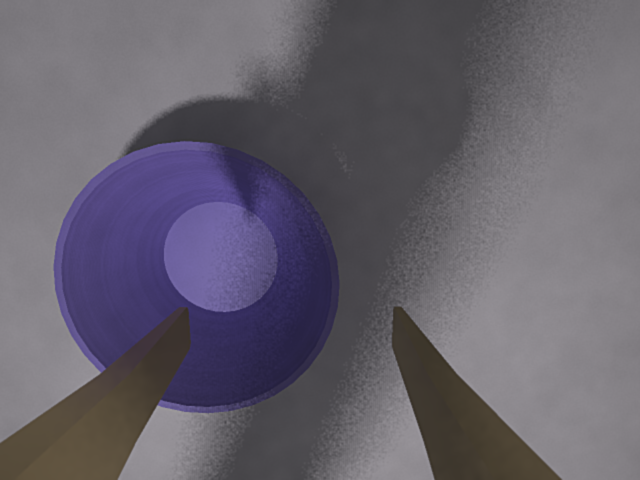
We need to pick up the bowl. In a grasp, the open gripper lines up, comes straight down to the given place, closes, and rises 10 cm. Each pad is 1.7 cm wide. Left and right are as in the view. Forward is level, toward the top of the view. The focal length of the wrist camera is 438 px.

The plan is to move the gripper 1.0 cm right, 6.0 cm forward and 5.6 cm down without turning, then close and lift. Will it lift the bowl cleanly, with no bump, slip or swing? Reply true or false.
false

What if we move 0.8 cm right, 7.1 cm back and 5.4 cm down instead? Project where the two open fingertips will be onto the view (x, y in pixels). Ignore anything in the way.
(241, 408) and (385, 408)

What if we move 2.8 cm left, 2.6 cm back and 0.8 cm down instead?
(130, 376) and (317, 376)
